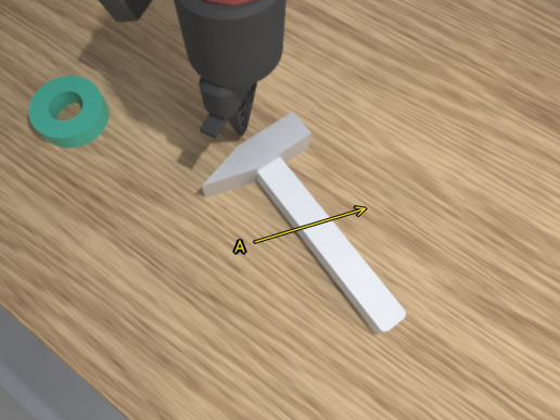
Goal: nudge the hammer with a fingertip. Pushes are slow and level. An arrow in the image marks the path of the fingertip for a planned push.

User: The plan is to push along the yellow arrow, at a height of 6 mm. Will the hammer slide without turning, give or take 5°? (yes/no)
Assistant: no
